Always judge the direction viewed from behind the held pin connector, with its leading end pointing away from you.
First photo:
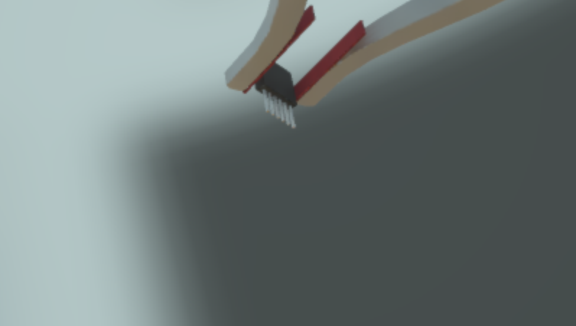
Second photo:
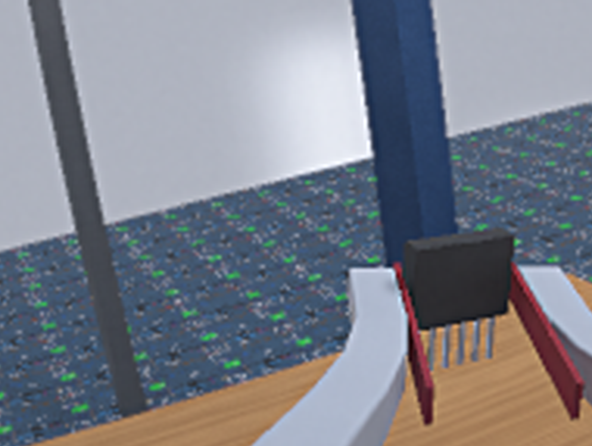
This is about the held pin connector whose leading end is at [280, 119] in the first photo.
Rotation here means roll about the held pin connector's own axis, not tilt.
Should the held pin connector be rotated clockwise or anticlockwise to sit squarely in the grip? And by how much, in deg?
21° clockwise
